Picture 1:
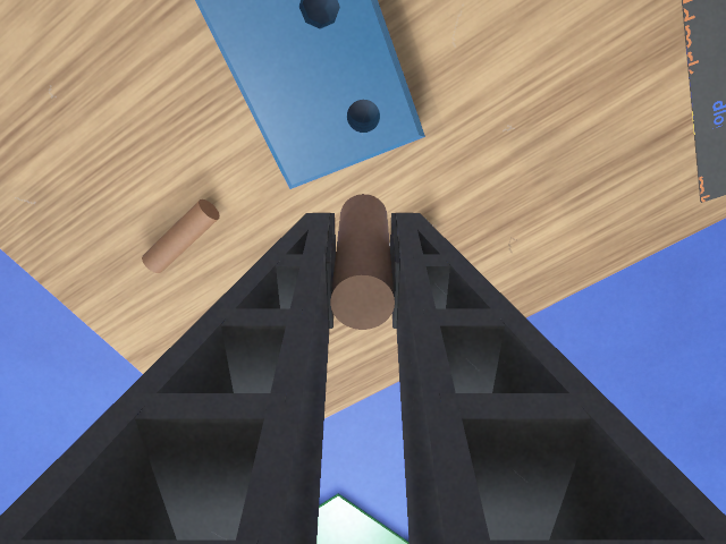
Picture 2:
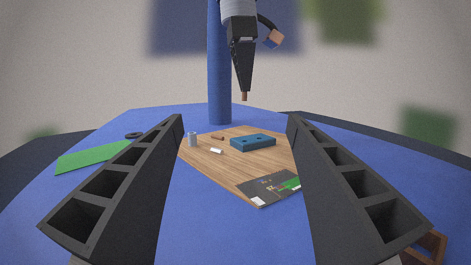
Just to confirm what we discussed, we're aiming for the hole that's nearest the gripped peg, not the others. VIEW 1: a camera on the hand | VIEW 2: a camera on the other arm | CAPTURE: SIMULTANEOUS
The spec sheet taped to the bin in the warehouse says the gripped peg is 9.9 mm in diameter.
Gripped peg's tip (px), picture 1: (363, 216)
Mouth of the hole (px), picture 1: (363, 116)
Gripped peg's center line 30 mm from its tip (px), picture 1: (362, 287)
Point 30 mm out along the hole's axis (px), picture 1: (363, 144)
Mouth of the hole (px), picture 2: (244, 141)
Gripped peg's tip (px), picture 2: (244, 101)
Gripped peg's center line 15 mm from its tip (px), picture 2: (244, 92)
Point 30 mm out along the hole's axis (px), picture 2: (244, 125)
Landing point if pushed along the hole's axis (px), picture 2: (244, 141)
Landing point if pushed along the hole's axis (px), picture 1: (363, 119)

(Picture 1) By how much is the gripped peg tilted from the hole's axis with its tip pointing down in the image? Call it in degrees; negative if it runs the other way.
2

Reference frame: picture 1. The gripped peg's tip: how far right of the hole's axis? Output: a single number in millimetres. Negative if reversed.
-0.1

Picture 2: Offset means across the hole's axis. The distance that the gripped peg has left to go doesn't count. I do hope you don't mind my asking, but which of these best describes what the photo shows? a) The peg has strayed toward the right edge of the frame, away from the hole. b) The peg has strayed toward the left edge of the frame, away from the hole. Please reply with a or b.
b

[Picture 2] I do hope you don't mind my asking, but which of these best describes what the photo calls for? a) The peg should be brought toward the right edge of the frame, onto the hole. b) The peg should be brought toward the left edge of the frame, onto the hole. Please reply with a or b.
a
